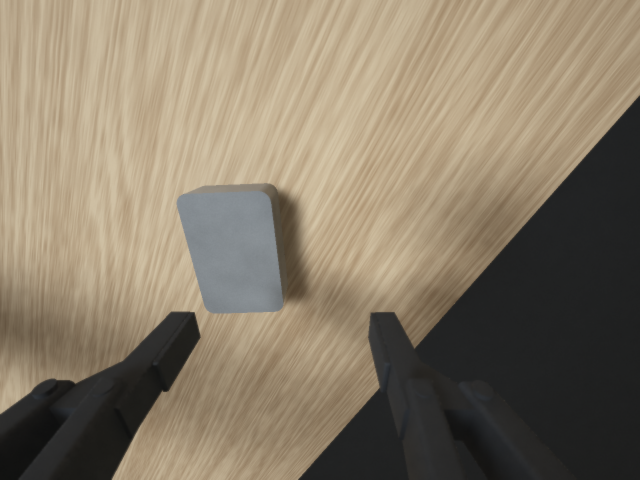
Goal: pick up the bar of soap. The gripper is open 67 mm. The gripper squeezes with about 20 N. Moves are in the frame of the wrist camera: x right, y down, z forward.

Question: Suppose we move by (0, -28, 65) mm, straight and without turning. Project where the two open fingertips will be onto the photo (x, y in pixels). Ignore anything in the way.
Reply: (247, 248) and (349, 248)

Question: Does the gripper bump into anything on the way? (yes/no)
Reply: yes
